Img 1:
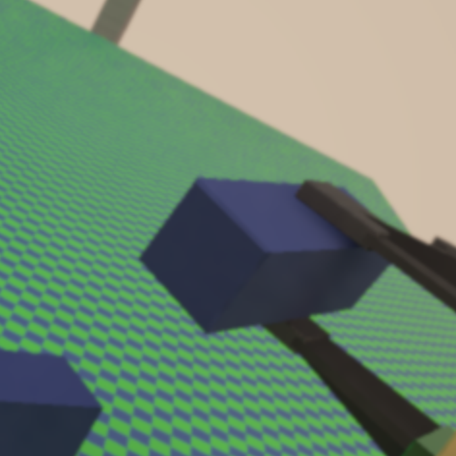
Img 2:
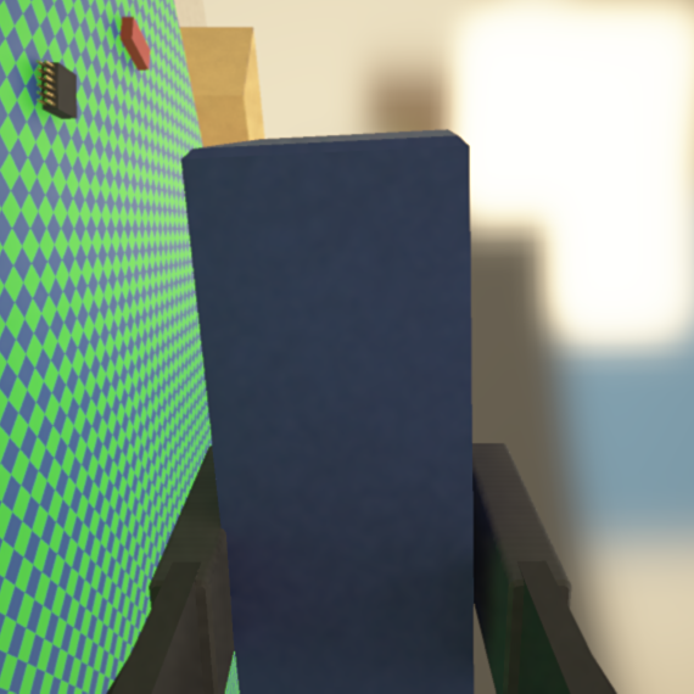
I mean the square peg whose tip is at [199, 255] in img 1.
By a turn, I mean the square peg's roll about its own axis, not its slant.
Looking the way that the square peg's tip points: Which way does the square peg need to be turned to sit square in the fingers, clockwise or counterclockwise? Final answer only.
clockwise
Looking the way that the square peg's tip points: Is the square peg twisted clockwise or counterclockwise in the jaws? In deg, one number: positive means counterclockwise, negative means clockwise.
6
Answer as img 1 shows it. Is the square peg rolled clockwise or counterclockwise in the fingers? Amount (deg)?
clockwise, 6 degrees
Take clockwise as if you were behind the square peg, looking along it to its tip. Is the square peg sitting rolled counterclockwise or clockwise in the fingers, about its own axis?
counterclockwise
